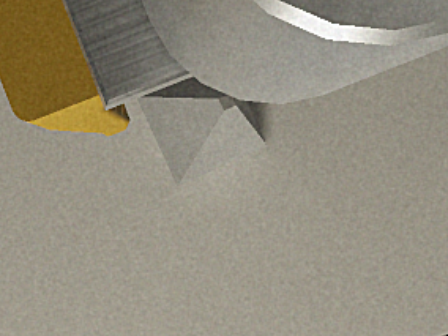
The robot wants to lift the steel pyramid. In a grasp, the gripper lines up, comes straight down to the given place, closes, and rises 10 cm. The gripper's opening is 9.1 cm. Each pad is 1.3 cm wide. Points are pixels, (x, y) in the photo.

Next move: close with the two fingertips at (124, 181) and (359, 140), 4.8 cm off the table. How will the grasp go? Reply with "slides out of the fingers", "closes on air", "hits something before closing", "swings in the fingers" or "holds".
closes on air
